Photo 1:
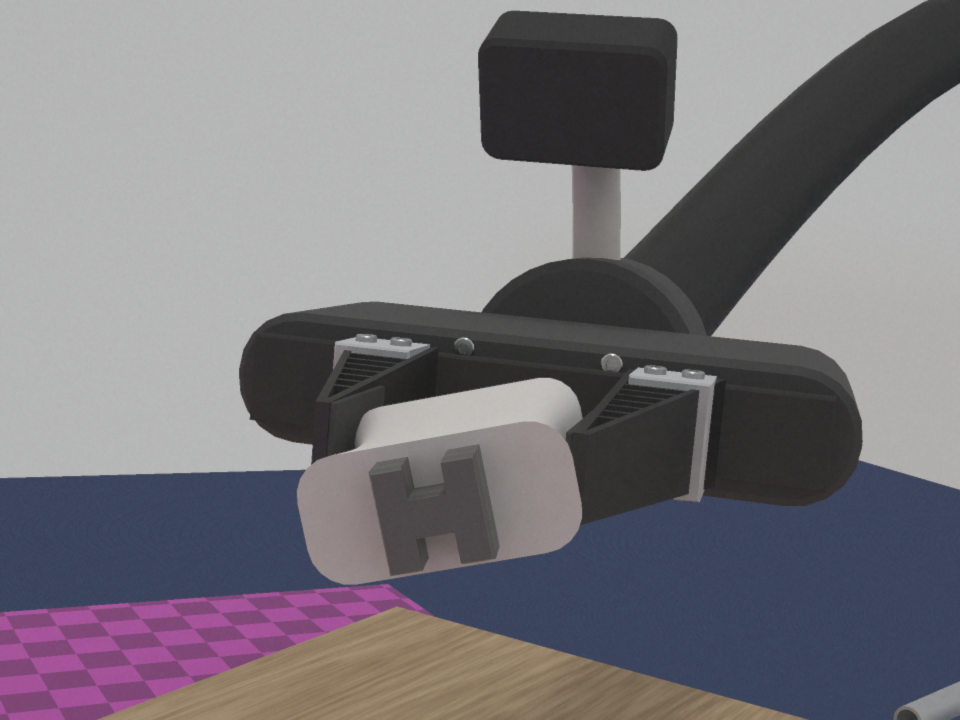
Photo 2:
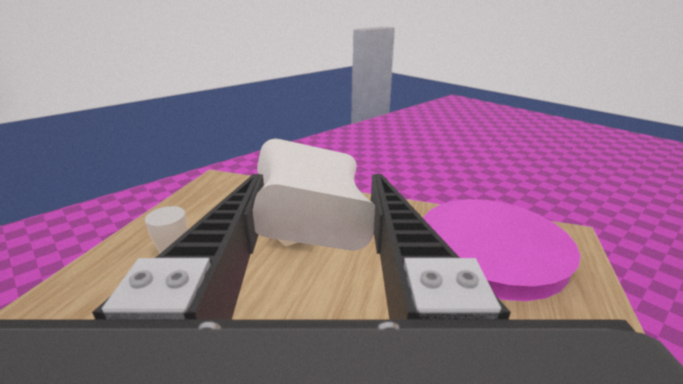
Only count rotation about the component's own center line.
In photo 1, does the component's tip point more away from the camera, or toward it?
Toward

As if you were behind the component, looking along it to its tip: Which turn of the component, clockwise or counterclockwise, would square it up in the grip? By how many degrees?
Counterclockwise, 16 deg

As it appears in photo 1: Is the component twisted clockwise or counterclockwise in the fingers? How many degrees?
Counterclockwise, 16 deg

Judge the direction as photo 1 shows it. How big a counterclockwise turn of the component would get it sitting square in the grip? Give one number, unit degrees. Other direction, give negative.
-16

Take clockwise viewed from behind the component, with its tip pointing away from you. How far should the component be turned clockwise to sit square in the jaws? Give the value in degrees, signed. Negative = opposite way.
-16
